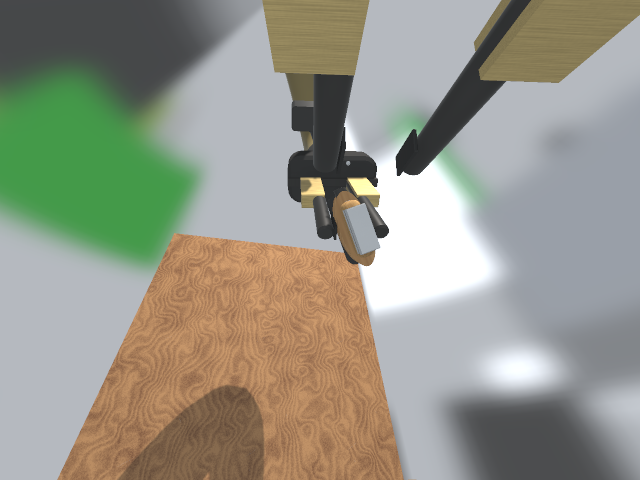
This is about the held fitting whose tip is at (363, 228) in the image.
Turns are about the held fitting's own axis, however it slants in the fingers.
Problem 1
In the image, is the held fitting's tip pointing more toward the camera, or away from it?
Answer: Toward
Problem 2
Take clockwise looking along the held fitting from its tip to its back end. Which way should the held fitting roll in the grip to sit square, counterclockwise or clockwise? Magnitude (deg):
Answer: Clockwise, 19 degrees
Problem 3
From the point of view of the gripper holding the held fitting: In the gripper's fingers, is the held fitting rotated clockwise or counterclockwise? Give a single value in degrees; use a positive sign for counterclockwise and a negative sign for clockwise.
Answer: -19
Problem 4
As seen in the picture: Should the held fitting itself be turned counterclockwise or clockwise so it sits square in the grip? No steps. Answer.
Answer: Clockwise
